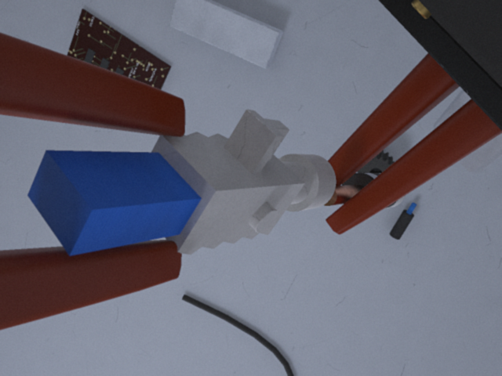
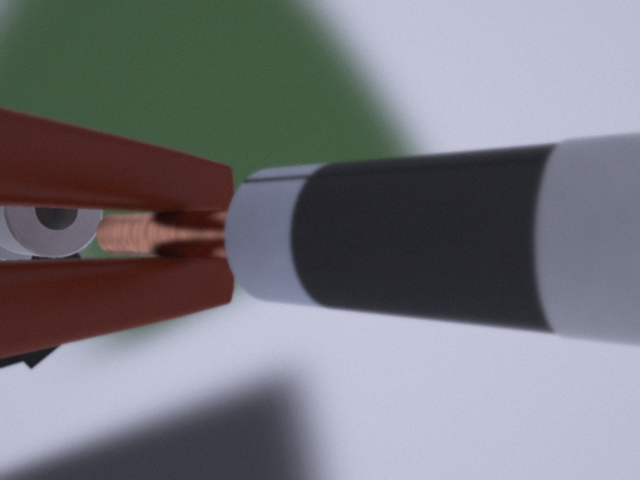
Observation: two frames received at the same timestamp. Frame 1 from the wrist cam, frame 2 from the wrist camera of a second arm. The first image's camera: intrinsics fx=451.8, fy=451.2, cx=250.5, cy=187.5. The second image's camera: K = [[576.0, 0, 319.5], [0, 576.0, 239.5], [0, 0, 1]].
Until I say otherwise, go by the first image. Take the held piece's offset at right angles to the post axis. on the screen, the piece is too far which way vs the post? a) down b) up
b
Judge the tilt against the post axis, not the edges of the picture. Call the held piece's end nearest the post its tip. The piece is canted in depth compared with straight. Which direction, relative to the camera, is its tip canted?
Toward the camera
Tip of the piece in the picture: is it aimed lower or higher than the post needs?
higher
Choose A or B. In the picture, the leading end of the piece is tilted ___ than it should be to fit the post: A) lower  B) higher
B
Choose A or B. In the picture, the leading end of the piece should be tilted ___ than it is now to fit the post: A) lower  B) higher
A
